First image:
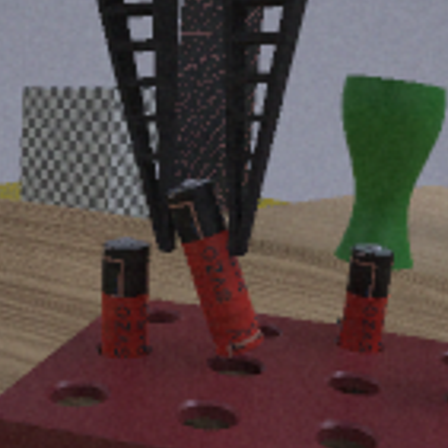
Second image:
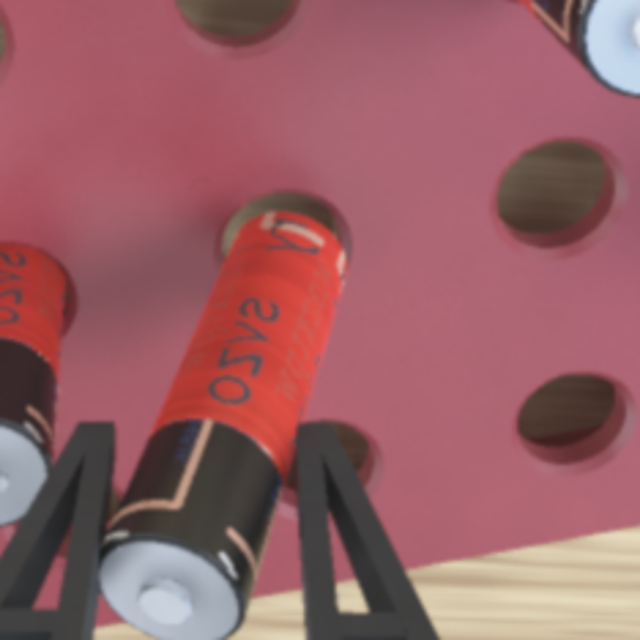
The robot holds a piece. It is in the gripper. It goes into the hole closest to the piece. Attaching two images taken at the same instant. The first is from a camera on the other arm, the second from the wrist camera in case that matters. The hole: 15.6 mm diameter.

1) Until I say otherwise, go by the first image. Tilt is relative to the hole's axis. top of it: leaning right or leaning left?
left

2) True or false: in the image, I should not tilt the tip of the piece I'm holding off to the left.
False

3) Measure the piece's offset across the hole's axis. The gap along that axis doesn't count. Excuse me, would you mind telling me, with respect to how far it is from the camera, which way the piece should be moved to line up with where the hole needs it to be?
Nearer the camera

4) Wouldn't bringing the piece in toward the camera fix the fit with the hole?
Yes

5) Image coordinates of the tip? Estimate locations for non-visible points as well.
(240, 346)

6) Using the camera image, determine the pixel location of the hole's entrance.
(236, 365)

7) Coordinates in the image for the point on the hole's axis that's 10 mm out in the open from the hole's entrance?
(238, 333)

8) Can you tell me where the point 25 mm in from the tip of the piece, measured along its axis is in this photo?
(215, 268)

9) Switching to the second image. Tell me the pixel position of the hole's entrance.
(283, 250)

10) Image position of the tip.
(289, 258)

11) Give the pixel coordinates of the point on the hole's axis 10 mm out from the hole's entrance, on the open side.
(294, 292)

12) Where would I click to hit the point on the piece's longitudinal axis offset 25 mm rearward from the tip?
(238, 399)

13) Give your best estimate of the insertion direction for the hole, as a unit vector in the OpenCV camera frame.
[-0.07, -0.37, 0.92]

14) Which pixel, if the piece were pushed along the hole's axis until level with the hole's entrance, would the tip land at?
(284, 237)

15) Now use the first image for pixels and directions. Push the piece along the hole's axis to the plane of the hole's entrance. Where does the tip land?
(238, 363)

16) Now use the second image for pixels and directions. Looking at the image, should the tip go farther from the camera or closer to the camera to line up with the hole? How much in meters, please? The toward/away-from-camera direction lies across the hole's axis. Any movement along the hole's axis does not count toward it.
0.002 m farther

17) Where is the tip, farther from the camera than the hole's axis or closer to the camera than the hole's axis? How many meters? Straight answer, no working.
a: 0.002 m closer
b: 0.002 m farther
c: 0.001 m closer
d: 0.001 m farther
a
